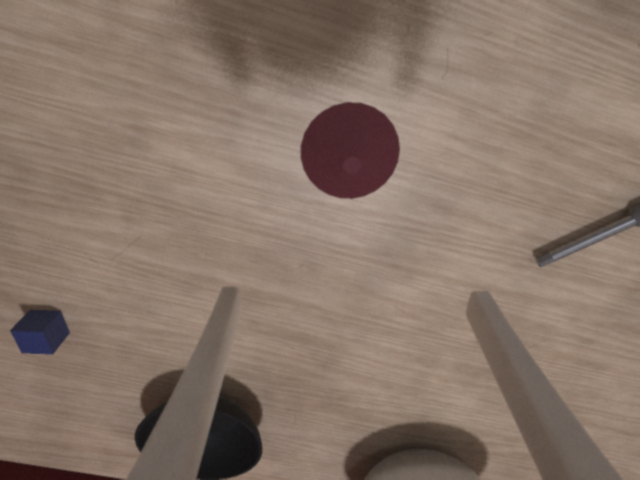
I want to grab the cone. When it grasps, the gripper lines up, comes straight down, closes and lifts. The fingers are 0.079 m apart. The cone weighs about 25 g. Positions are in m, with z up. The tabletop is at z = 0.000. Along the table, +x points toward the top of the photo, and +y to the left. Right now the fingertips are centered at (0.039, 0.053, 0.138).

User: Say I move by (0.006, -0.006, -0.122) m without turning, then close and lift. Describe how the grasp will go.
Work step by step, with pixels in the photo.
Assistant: Open fingertips: (286, 160) and (415, 162)
Their height above the table: 0.016 m
Way in: clear.
The fingers overlap it by 0.006 m from their tips.
They meet a corner or a slope.
That's too steep for friction to hold.
Answer: It slips out of the fingers as they lift.

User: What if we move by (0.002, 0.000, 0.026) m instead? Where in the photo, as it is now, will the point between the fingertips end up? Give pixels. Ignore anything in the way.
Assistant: (360, 352)

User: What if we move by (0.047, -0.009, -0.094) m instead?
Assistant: (364, 102)

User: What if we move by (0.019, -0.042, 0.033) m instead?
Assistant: (539, 329)

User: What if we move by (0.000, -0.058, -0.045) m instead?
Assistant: (477, 235)
